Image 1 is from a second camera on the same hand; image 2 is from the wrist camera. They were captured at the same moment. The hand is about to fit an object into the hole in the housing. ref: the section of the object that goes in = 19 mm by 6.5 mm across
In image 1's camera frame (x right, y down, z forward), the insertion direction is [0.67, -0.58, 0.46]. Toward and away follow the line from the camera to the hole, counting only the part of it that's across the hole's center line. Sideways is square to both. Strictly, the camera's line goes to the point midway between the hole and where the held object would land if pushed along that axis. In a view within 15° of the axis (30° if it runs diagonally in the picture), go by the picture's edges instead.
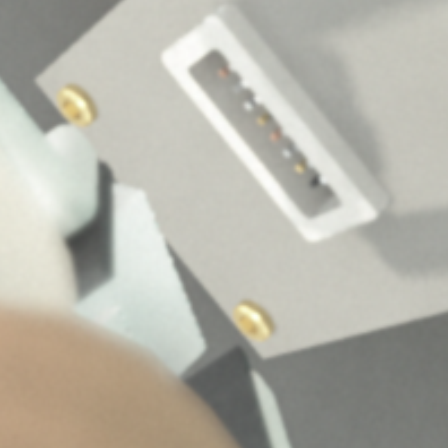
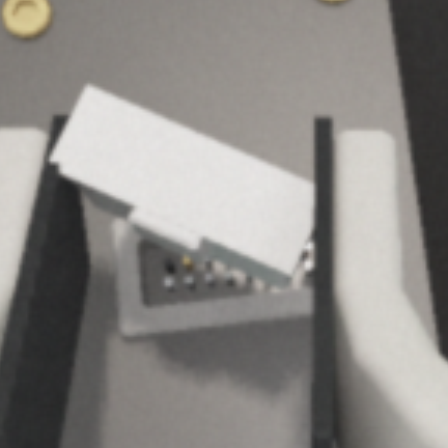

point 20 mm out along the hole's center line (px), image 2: (225, 226)
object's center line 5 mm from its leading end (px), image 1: (117, 298)
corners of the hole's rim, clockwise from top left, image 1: (183, 69), (216, 45), (345, 205), (307, 221)
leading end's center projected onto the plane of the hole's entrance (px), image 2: (215, 246)
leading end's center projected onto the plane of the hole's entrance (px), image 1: (266, 156)
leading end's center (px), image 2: (203, 215)
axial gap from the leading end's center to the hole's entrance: 1.7 cm
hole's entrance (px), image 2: (236, 261)
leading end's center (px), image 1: (152, 264)
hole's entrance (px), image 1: (263, 135)
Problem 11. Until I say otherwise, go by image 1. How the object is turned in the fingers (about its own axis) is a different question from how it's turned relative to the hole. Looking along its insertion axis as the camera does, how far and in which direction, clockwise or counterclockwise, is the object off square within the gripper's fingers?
It's 23.6° clockwise off square in the fingers.
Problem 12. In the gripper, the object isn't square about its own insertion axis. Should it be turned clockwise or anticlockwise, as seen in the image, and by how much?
anticlockwise, 23.6°
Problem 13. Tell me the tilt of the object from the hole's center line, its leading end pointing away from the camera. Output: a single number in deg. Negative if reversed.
1.3
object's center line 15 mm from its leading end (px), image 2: (190, 184)
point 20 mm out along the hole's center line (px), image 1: (126, 263)
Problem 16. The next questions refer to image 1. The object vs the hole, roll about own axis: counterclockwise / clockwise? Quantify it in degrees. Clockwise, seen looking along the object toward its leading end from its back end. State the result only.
clockwise, 30.9°
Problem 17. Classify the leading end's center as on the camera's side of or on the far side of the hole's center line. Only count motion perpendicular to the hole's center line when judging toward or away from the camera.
far side
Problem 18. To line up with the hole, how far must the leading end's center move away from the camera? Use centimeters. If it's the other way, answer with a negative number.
-0.2
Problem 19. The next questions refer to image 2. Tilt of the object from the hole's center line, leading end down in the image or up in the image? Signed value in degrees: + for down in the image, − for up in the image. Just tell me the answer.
-1.3
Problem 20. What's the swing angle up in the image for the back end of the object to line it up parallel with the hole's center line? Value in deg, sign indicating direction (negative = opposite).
1.3
